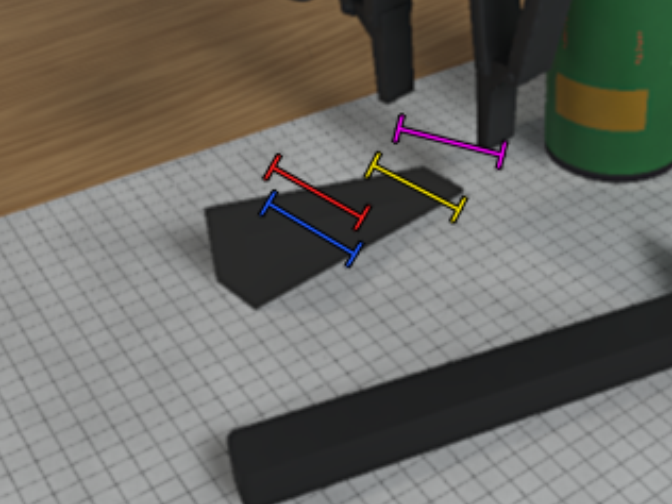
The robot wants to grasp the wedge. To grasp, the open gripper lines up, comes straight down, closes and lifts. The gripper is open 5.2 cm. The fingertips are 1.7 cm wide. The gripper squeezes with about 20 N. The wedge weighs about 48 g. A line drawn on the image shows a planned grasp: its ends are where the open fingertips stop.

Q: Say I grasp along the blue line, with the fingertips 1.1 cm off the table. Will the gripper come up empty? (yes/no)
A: no
